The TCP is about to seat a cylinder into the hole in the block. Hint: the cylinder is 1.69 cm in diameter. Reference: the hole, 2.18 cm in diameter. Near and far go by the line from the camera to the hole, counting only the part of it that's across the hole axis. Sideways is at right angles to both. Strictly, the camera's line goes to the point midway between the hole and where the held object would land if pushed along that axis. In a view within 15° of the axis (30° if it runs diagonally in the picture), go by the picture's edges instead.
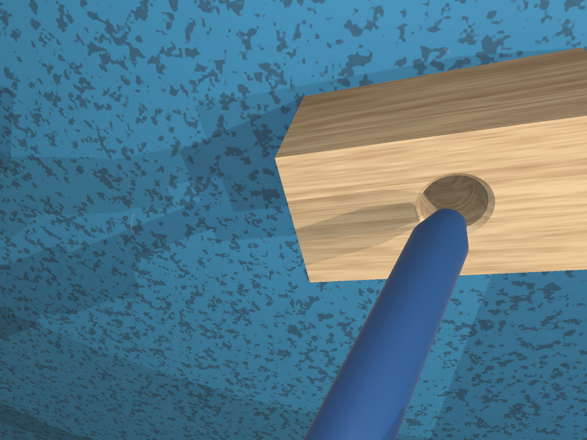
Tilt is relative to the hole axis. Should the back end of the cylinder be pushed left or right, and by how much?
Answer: Right, 23°
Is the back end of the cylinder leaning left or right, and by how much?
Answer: Left, 23°
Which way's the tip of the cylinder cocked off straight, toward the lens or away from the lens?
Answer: Toward
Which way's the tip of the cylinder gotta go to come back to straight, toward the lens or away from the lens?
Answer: Away
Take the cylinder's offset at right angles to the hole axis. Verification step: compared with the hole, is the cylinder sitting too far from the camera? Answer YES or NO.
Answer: NO
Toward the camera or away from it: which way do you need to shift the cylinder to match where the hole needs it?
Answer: Away
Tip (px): (448, 221)
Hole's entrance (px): (453, 206)
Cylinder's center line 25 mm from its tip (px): (423, 278)
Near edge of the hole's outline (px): (448, 179)
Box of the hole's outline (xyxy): [419, 177, 489, 232]
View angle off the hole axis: 34°
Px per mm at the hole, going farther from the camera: 2.5
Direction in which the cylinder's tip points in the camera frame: [0.51, -0.63, 0.58]
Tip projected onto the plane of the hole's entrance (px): (445, 204)
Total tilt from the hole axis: 23°
